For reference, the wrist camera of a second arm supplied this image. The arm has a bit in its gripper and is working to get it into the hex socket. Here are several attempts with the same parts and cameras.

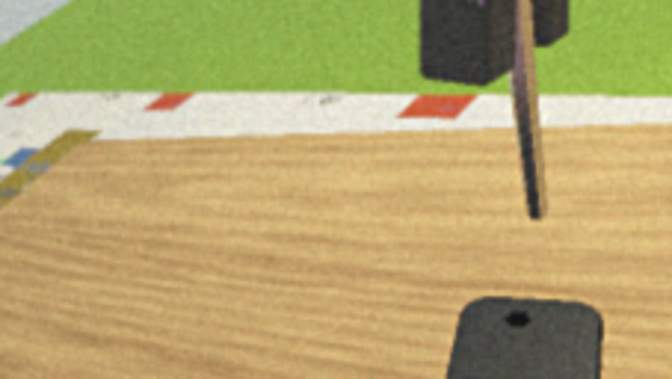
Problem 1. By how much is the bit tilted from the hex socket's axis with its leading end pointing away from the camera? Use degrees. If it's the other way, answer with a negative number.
25
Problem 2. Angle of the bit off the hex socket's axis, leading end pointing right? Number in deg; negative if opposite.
3
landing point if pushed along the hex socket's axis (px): (537, 323)

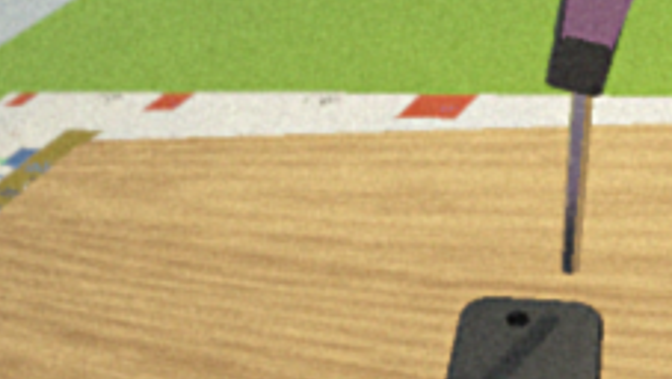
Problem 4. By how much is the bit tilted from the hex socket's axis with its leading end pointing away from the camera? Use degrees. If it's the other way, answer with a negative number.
0
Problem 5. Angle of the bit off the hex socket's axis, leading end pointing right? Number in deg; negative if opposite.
-2
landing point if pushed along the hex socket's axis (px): (568, 303)

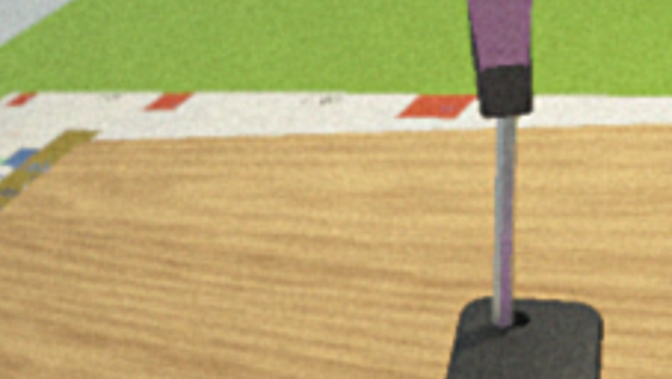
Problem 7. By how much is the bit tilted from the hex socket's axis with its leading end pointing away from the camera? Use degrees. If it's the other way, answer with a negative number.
-18
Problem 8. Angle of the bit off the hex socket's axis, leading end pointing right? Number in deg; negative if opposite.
-3
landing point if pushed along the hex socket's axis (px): (503, 326)

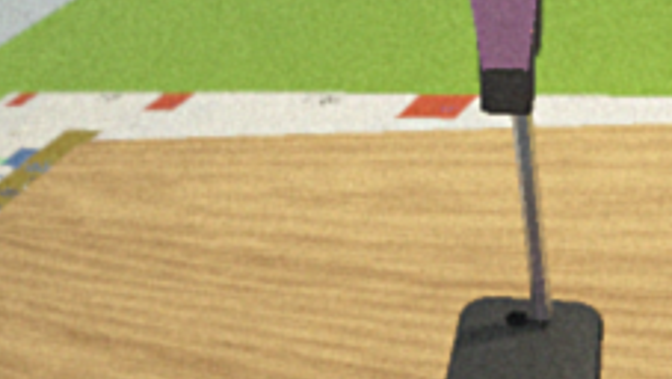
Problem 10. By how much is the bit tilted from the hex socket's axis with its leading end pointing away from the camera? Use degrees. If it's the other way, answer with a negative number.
-21
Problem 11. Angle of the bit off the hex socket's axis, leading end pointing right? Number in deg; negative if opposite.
5
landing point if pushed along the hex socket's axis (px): (543, 320)

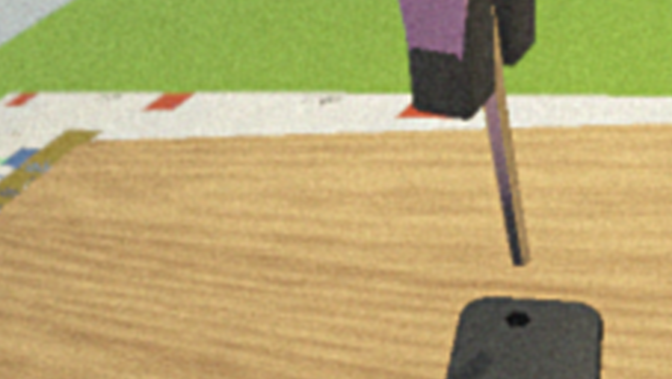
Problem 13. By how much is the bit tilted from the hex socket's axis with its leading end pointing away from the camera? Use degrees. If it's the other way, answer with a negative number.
14
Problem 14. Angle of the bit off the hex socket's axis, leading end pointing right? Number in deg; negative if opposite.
5
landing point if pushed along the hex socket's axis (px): (521, 323)

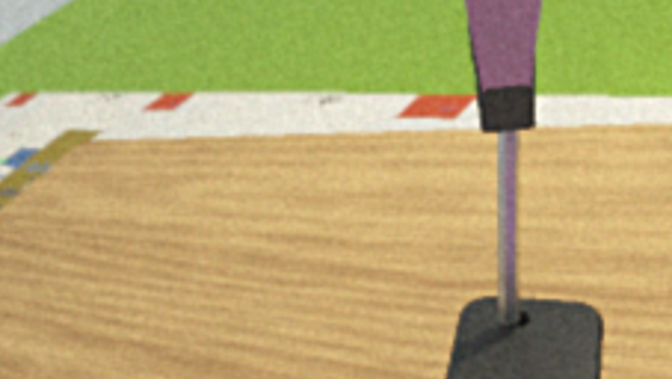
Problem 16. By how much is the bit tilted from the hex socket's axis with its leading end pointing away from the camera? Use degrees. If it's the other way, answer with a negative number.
-12
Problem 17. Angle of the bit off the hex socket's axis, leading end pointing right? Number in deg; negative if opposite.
-2
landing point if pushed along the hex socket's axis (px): (509, 326)

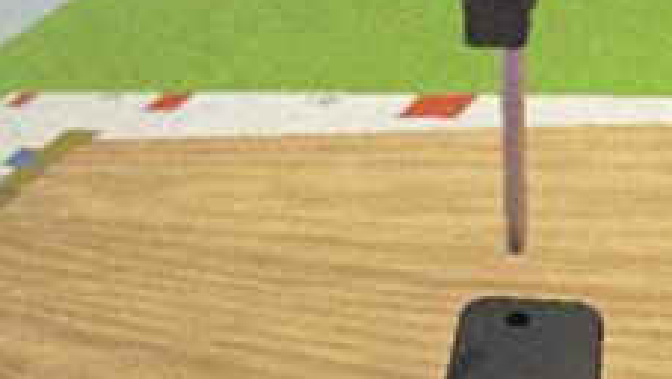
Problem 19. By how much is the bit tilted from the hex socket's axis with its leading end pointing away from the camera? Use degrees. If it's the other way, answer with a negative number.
0
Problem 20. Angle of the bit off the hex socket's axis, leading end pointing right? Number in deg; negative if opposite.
0
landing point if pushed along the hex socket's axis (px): (518, 318)

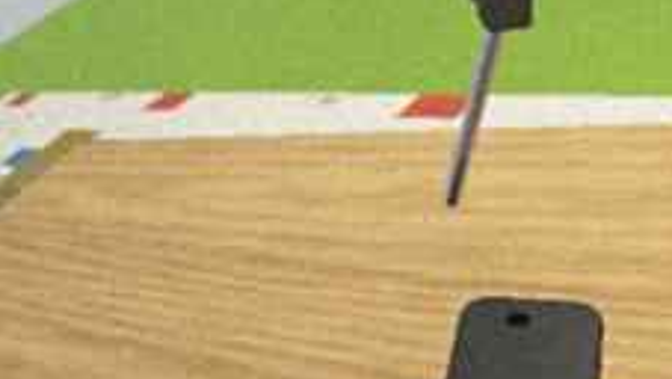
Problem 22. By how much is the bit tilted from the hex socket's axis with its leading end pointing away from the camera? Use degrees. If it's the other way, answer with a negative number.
-5
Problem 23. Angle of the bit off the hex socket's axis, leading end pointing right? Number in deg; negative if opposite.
-16
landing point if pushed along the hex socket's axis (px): (451, 219)
